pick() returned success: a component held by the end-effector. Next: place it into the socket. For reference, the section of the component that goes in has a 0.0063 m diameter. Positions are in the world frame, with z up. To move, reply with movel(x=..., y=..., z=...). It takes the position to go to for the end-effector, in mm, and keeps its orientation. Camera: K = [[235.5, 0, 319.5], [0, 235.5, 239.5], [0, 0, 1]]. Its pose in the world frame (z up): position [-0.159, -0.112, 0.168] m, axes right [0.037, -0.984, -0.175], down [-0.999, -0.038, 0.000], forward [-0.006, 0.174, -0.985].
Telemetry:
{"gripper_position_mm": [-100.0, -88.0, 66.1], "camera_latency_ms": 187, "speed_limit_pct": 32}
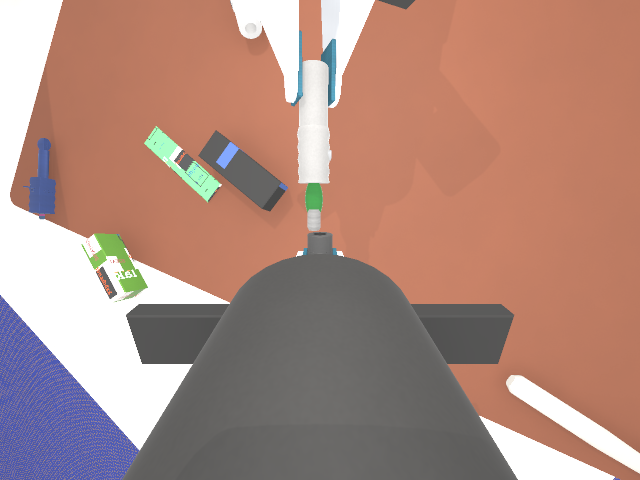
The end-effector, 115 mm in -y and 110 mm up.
movel(x=-100.0, y=-203.0, z=176.1)
